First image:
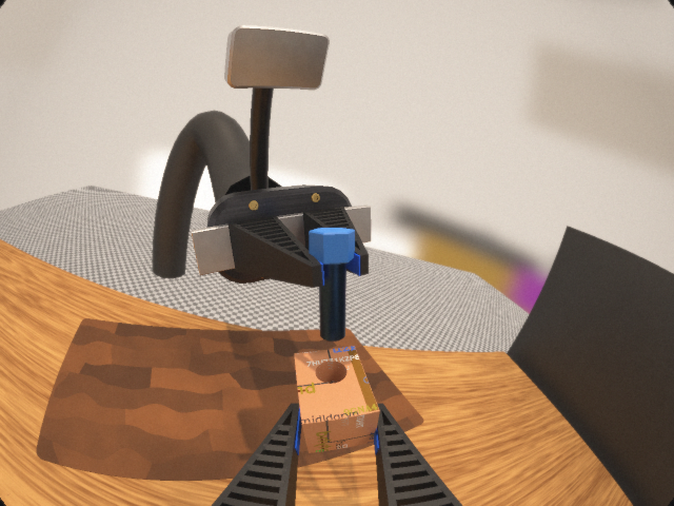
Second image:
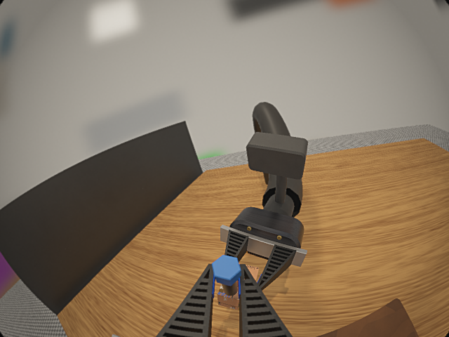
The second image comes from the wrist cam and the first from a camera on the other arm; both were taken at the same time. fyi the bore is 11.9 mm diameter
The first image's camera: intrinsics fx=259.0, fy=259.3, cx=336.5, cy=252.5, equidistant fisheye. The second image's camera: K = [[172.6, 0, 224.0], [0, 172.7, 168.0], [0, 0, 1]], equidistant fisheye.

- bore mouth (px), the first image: [331, 371]
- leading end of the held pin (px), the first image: [332, 336]
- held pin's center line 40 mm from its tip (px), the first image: [332, 233]
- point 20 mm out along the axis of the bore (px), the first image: [329, 331]
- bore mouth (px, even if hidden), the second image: [237, 285]
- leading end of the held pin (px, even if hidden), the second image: [230, 290]
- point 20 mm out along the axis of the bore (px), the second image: [239, 272]
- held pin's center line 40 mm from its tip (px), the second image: [226, 267]
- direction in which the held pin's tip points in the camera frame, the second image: [0.09, 0.85, 0.52]
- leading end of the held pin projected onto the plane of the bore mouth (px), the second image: [230, 295]
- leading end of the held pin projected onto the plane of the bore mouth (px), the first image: [333, 352]
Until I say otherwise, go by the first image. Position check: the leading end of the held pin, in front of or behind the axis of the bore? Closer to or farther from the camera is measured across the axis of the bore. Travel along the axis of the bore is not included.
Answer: behind
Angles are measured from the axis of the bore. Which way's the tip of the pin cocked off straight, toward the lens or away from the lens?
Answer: Toward
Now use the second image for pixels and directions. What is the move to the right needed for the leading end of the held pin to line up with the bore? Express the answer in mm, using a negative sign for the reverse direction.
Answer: +5
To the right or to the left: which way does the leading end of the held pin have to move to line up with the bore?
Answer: right
